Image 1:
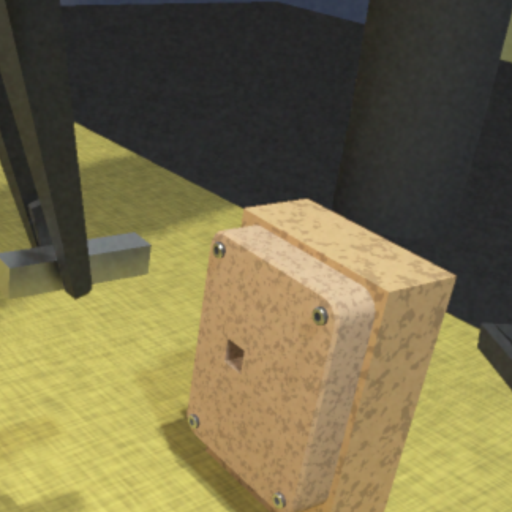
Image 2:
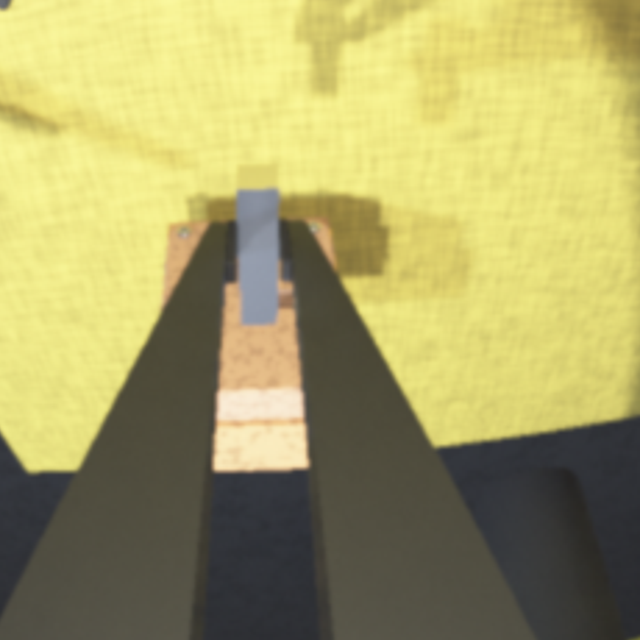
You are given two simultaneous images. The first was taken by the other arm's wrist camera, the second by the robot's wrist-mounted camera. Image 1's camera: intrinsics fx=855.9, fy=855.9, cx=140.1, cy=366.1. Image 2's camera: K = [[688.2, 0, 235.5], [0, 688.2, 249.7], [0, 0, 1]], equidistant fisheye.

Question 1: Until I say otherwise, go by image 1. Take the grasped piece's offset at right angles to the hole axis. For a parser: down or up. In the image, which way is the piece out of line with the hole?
up
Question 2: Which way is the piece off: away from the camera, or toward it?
toward
